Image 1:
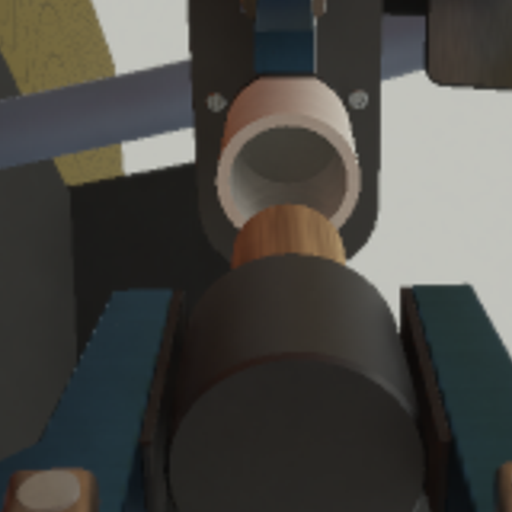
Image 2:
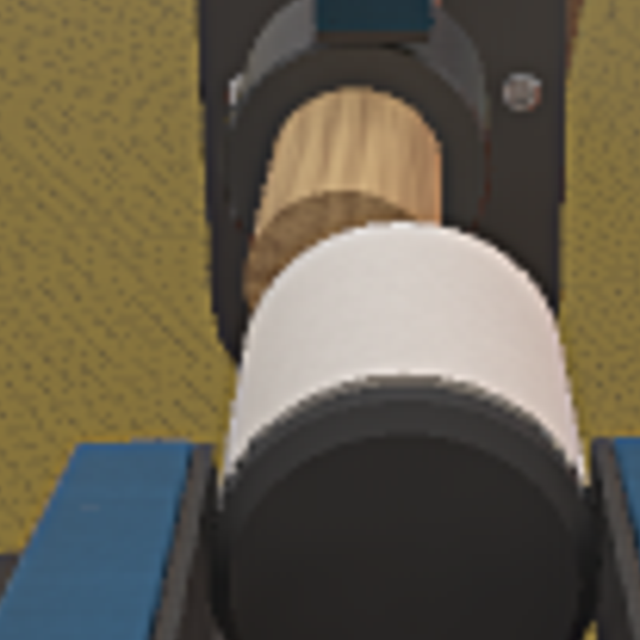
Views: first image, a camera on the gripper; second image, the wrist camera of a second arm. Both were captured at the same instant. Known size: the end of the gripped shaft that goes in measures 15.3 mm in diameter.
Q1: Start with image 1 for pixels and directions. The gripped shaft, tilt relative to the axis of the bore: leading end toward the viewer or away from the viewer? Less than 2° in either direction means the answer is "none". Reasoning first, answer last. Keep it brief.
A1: If it were straight, the gripped shaft would be seen about 25° from end-on
It's seen about 24° from end-on
Its back end leans 25 - 24 = 1° toward the viewer, so its leading end points away from the viewer
Answer: none
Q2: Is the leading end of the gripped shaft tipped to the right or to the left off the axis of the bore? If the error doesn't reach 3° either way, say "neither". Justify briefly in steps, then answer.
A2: Leading end at (288, 255)
30 mm back along its center line: (292, 366)
If it were straight, that would be at (289, 370)
The difference has a component of 2.9 px to the right
At about 9.12 px/mm, that's 2.9 / 9.12 = 0.3 mm
Its back end leans asin(0.3 / 30) = 1° that way, so its leading end points to the left
Answer: neither
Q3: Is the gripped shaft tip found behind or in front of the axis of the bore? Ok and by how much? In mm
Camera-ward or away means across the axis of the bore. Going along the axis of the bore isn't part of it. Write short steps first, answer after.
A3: Image 1: leading end at (288, 255), bore at (288, 182)
Image 2: leading end at (344, 282), bore at (402, 370)
Let g be the gap along the axis, d the offset away from image 1's camera, and s the offset to the right in image 1
s ≈ -0.2 mm
In image 1 it looks 10.1 mm out along the axis: 0.35 g + 0.94 d = 10.1
In image 2 it looks 6.8 mm out along the axis: 0.42 g + 0.91 s = 6.8
Solving: g = 16.6 mm, d = 4.6 mm
Answer: Behind, 4.6 mm
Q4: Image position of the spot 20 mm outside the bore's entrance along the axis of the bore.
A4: (289, 234)
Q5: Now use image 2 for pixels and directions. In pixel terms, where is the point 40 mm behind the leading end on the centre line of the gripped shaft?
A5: (361, 124)
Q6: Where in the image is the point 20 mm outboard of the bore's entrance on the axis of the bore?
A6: (402, 265)
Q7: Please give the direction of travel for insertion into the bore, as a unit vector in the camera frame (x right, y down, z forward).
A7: [0.03, 0.38, -0.93]
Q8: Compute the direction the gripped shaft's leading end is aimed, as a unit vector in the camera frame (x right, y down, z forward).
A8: [0.01, 0.39, -0.92]
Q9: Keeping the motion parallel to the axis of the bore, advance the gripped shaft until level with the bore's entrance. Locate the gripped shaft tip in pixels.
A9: (338, 374)
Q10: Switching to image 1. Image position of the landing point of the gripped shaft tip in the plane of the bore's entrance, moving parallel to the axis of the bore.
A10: (287, 209)
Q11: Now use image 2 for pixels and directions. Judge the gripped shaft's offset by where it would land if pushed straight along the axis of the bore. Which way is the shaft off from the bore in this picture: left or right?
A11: left
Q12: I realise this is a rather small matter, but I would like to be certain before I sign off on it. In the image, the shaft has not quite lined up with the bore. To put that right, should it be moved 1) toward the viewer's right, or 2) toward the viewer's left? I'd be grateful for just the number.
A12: 1
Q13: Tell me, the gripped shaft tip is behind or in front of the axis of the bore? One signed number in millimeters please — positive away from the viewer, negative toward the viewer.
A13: 0.4
